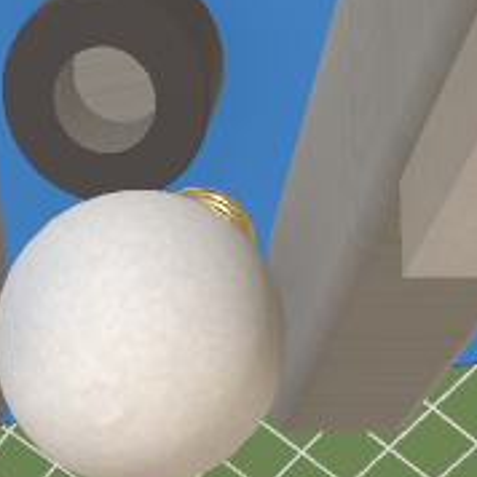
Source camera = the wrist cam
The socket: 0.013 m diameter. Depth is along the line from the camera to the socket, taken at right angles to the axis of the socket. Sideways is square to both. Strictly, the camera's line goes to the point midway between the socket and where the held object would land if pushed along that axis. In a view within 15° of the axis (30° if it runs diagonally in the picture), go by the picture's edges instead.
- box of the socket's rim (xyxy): [54, 47, 155, 152]
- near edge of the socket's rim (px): (124, 52)
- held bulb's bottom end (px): (201, 242)
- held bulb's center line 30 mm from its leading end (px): (130, 356)
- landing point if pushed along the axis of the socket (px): (240, 120)
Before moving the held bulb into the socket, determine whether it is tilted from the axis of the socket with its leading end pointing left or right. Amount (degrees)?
right, 5.5 degrees
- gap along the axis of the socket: 38.6 mm
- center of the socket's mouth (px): (104, 101)
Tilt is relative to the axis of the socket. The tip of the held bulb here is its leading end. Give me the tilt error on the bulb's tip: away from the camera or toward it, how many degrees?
Away from the camera, 2.0°
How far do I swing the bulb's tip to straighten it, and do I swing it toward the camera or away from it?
2.0°, toward the camera
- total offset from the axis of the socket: 17.3 mm
